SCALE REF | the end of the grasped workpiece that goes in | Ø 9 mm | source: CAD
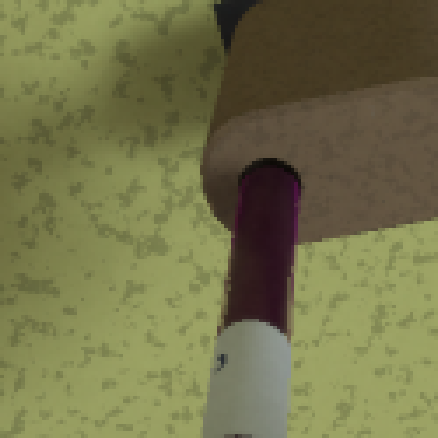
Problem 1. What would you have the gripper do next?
It's lined up and straight, so push it straight in.
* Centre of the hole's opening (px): [270, 186]
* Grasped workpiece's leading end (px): [270, 190]
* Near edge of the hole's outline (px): [273, 158]
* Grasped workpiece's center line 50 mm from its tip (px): [247, 402]
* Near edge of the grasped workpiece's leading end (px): [272, 166]
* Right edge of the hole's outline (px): [302, 190]
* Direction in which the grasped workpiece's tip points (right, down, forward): [-0.05, -0.44, 0.90]
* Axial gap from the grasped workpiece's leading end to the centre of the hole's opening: 1.1 mm
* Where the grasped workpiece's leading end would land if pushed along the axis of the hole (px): [270, 187]
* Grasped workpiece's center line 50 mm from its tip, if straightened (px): [246, 401]
